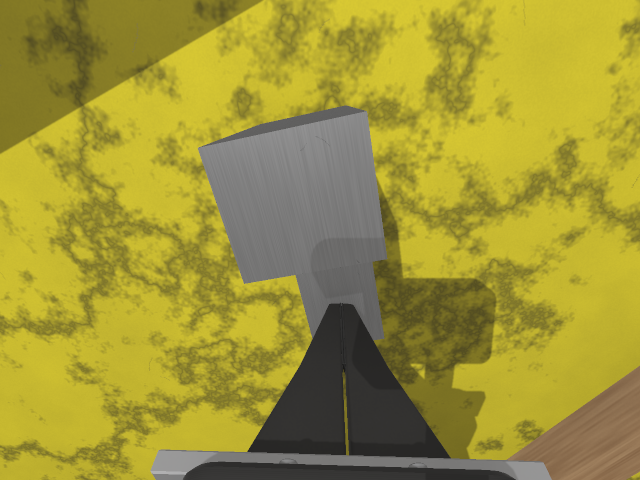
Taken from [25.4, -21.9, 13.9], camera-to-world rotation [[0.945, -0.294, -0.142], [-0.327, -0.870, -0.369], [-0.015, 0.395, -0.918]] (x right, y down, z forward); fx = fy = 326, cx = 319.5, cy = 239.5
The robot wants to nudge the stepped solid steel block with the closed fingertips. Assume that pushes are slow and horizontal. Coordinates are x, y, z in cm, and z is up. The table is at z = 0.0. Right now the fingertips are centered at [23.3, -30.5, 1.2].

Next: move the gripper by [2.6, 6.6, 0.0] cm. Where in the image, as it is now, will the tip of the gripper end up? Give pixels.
[353, 151]

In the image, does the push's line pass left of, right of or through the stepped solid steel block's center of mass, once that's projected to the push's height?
Right of it

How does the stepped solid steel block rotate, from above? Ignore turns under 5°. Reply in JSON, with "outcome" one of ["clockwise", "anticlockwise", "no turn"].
{"outcome": "anticlockwise"}

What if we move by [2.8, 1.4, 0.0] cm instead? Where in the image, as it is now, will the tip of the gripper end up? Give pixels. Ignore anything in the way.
[392, 264]
